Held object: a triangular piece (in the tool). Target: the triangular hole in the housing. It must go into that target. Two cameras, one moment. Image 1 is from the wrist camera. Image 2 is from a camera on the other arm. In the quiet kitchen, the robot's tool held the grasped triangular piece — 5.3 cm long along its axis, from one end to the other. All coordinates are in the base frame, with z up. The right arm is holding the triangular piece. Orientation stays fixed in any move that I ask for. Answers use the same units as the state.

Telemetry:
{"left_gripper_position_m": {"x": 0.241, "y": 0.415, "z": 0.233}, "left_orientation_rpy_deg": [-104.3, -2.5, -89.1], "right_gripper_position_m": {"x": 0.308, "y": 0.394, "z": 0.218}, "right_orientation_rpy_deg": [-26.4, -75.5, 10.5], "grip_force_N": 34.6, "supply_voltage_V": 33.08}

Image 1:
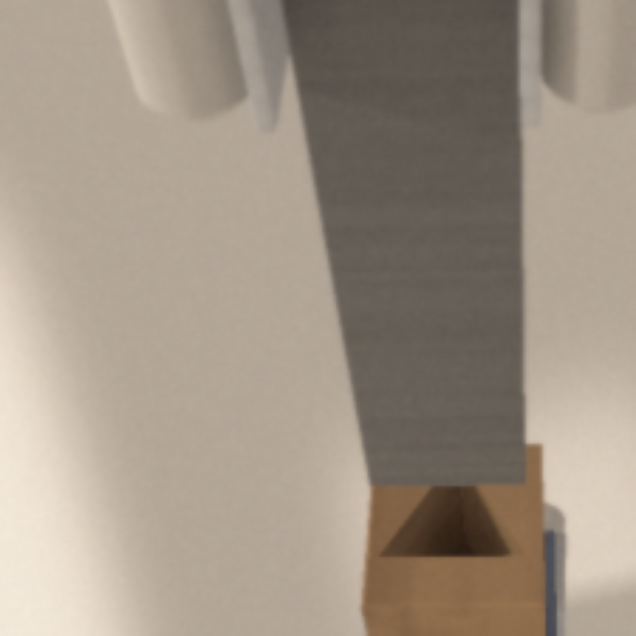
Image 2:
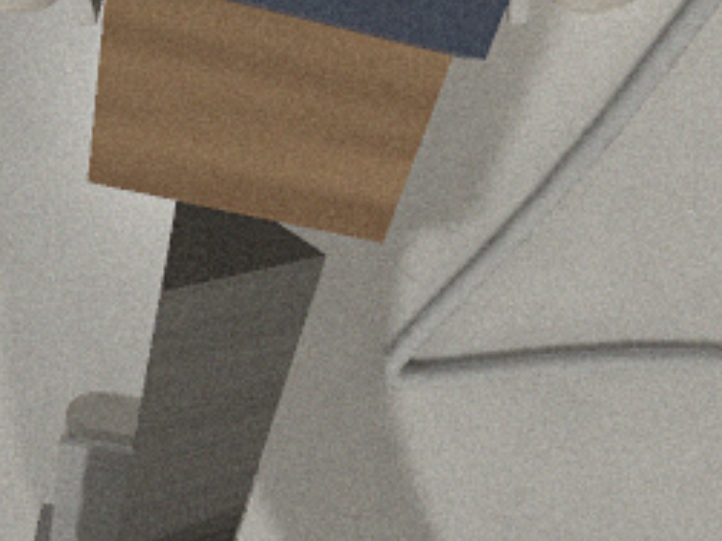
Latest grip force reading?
34.6 N
